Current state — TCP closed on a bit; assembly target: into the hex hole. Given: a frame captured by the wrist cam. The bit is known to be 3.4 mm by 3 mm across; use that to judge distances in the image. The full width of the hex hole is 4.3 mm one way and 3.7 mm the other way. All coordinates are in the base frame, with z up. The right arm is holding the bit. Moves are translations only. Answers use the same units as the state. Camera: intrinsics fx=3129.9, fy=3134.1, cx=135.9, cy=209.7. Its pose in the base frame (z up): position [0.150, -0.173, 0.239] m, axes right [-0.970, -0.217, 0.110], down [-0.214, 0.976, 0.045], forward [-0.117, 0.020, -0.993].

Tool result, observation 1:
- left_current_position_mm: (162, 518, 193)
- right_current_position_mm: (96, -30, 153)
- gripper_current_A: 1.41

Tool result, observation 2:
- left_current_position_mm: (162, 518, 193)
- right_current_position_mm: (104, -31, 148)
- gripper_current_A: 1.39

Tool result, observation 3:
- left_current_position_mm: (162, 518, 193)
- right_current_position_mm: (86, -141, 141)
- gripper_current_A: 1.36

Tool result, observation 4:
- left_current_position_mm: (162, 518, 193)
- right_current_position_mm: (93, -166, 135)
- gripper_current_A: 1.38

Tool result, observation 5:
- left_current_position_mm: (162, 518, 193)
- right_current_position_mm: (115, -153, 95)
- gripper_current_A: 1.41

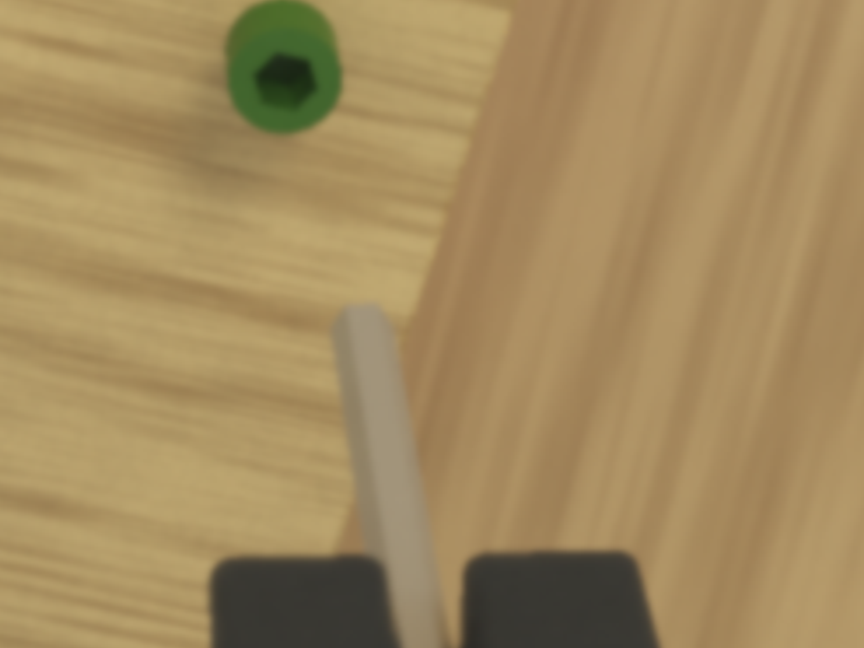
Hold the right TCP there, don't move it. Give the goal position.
(115, -153, 95)

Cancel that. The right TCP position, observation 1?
(96, -30, 153)

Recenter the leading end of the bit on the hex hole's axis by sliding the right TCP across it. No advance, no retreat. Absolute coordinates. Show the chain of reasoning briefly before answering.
Now at (115, -153, 95)
Move by (2, 0, 0)
x: 115 + 2 = 117
y: -153 + 0 = -153
z: 95 + 0 = 95
=> (117, -153, 95)
